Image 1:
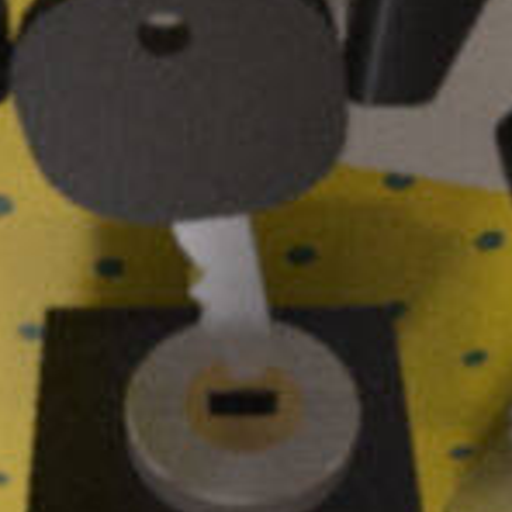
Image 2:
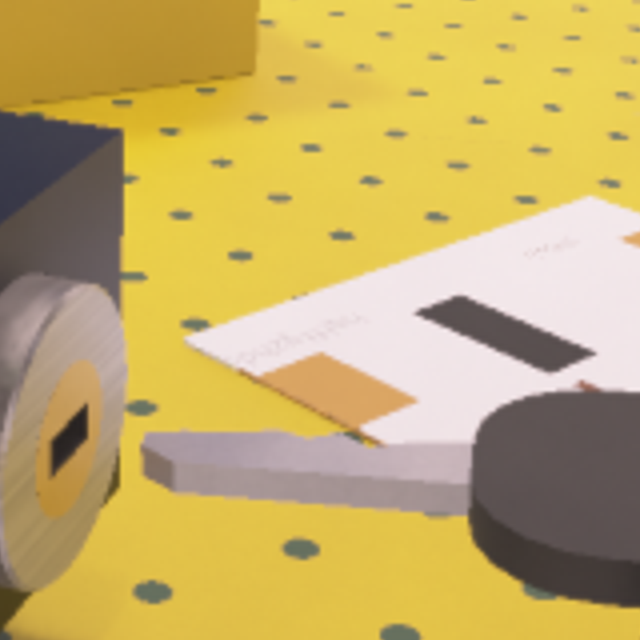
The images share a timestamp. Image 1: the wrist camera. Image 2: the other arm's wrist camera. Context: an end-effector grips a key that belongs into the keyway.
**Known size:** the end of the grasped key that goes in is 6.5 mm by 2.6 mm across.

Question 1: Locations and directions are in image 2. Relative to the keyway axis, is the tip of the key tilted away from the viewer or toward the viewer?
Toward

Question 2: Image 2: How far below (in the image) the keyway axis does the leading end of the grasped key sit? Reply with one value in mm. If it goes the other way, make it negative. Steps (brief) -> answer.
Tip at (143, 453), keyway at (69, 439)
Gap along the axis ≈ 6.2 mm
Pushed straight in, it lands at (69, 438)
Its miss has a component of 0.7 px toward the top of the picture
Scale that way ≈ 13.02 px/mm
Offset = 0.7 / 13.02 = 0.1 mm
=> -0.1
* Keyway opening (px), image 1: (243, 403)
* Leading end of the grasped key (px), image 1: (245, 367)
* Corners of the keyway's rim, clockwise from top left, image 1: (207, 390), (277, 389), (279, 416), (208, 416)
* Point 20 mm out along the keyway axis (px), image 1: (251, 274)
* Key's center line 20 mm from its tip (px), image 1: (215, 238)
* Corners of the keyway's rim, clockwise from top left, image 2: (88, 399), (88, 437), (50, 479), (49, 440)
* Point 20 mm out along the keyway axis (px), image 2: (318, 491)
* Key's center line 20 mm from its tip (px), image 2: (408, 473)
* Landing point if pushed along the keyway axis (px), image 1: (243, 403)

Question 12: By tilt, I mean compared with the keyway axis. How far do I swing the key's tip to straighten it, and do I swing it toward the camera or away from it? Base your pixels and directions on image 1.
4°, toward the camera

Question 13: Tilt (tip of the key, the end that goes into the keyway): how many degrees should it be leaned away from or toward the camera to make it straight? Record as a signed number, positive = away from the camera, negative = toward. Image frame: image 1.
-4°
